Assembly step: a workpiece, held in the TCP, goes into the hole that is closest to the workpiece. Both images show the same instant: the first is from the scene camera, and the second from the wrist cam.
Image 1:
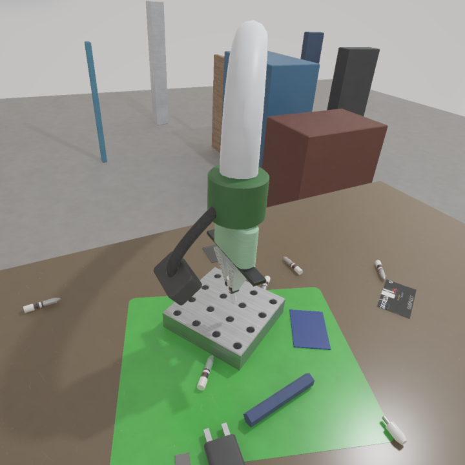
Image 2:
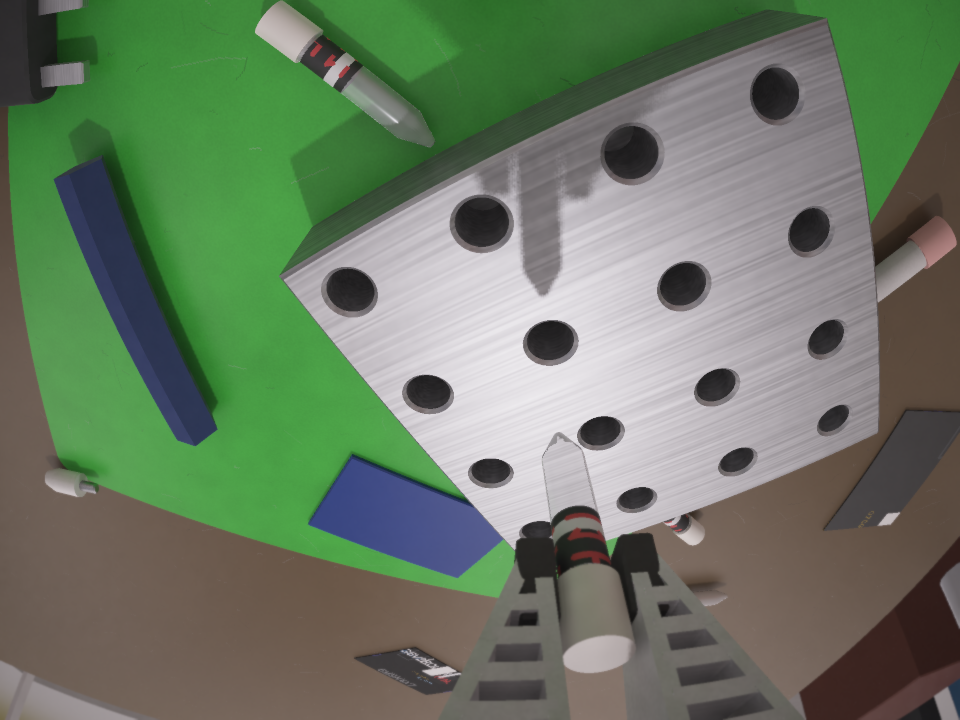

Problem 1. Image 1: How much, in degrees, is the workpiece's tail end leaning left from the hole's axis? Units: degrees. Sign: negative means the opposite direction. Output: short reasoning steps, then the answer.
Tip at (233, 304)
20 mm back along its center line: (232, 294)
If it were straight, that would be at (234, 294)
The difference has a component of 1.9 px left
At about 0.7 px/mm, that's 1.9 / 0.7 = 2.7 mm
Its tail end leans asin(2.7 / 20) = 8° that way, so its tip points right
Answer: 8

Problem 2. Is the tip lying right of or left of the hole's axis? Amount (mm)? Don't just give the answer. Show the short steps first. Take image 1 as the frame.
Tip at (233, 304), hole at (229, 318)
Gap along the axis ≈ 27.6 mm
Pushed straight in, it lands at (232, 317)
Its miss has a component of 2.9 px right
Scale that way ≈ 0.67 px/mm
Offset = 2.9 / 0.67 = 4.3 mm
Answer: Right, 4.3 mm

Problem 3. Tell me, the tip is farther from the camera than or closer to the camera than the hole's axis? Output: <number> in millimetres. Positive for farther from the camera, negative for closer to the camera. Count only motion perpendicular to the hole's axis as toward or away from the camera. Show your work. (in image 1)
Image 1: tip at (233, 304), hole at (229, 318)
Image 2: tip at (558, 436), hole at (550, 343)
Let g be the gap along the axis, d the offset away from image 1's camera, and s the offset to the right in image 1
s ≈ 4.3 mm
In image 1 it looks 20.9 mm out along the axis: 0.7 g + 0.72 d = 20.9
In image 2 it looks -1.2 mm across the axis (right is positive): 0.73 d - 0.68 s = -1.2
Solving: g = 27.4 mm, d = 2.4 mm
Answer: 2.4

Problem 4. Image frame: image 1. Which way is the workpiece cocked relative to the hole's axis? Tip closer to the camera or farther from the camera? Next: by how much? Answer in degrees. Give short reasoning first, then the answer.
Tip at (233, 304)
20 mm back along its center line: (232, 294)
If it were straight, that would be at (234, 294)
The difference has a component of 0.6 px closer to the camera
At about 0.47 px/mm, that's 0.6 / 0.47 = 1.3 mm
Its tail end leans asin(1.3 / 20) = 4° that way, so its tip points farther from the camera
Answer: Farther, 4 degrees
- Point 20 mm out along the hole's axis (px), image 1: (230, 309)
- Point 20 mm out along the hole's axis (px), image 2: (558, 396)
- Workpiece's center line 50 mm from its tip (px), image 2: (595, 633)
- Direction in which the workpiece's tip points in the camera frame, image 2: [0.00, -0.47, 0.88]
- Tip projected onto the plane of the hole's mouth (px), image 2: (548, 359)
